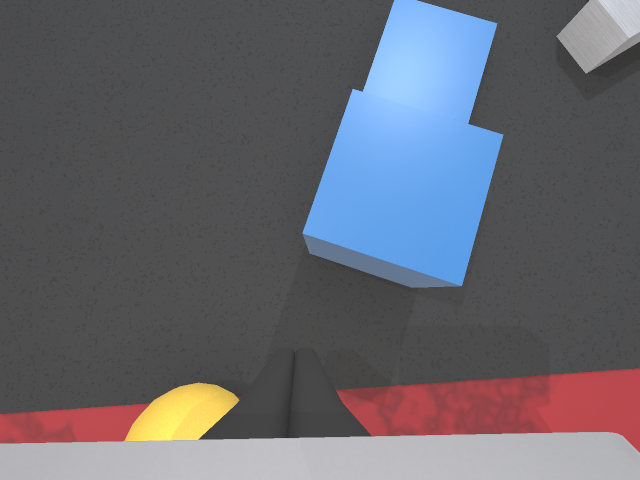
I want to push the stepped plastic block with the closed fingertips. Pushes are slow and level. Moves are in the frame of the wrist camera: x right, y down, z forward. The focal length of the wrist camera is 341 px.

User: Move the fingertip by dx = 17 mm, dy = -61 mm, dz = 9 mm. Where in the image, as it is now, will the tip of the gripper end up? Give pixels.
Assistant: (344, 188)

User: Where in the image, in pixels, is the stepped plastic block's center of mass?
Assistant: (397, 168)

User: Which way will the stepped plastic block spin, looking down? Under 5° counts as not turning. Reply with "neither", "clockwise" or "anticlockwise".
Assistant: clockwise

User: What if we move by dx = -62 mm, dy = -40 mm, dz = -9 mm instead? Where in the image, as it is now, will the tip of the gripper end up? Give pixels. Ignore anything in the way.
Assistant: (99, 245)

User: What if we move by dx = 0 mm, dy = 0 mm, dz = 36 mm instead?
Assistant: (301, 332)

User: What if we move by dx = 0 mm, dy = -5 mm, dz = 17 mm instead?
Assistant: (298, 333)
